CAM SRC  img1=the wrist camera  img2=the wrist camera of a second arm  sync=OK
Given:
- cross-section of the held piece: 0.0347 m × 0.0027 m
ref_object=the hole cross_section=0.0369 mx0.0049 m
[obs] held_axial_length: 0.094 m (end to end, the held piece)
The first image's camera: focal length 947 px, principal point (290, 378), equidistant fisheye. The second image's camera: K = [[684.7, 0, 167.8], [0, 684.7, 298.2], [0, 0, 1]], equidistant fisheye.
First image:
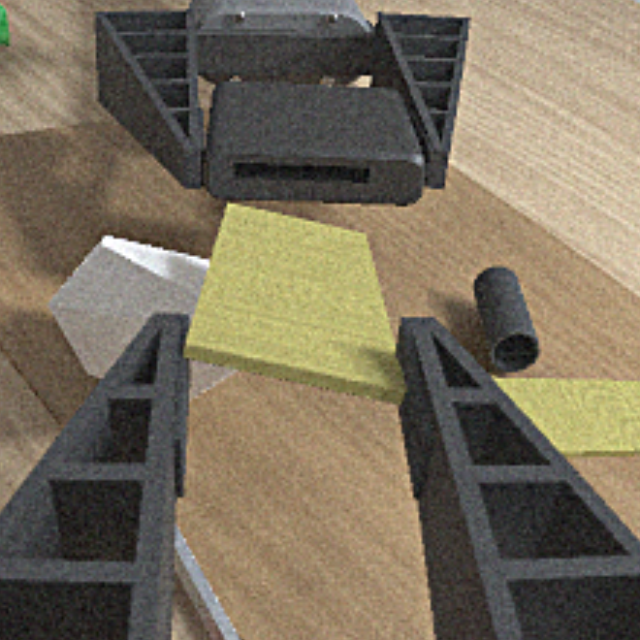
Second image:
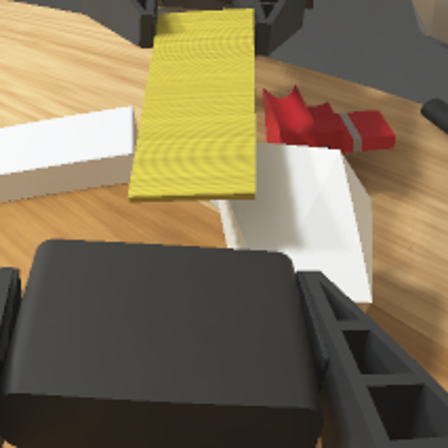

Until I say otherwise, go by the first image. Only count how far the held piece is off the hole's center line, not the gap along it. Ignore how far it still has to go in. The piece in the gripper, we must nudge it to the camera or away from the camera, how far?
Away from the camera, 1 mm.

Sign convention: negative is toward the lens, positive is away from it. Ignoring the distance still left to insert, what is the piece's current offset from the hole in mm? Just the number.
-1
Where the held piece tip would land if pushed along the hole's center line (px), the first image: (292, 169)
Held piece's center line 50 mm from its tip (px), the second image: (200, 84)
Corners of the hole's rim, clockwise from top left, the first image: (233, 162), (369, 167), (368, 183), (233, 178)

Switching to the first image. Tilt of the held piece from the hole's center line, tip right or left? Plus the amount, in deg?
Right, 1°
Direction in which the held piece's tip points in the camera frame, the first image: [0.01, -0.40, 0.92]
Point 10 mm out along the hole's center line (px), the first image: (303, 189)
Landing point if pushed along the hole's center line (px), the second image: (192, 262)

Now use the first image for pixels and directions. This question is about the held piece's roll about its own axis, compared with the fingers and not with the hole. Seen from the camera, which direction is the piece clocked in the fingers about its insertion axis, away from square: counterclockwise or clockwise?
clockwise

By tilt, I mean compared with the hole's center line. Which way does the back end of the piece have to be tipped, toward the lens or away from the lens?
Away from the lens
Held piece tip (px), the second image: (191, 198)

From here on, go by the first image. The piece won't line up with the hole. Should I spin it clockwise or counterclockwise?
Spin it 10° counterclockwise.

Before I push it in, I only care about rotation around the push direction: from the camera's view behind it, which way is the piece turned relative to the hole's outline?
Clockwise
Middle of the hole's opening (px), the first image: (301, 172)
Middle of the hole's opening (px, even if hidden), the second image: (181, 264)
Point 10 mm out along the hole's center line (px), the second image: (181, 240)
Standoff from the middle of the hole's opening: 29 mm
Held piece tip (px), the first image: (295, 222)
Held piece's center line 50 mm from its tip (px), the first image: (295, 285)

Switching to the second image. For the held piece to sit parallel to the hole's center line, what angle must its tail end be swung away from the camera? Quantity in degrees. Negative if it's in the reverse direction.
15

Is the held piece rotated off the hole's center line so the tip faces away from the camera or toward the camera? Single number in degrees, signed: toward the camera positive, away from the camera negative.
-15
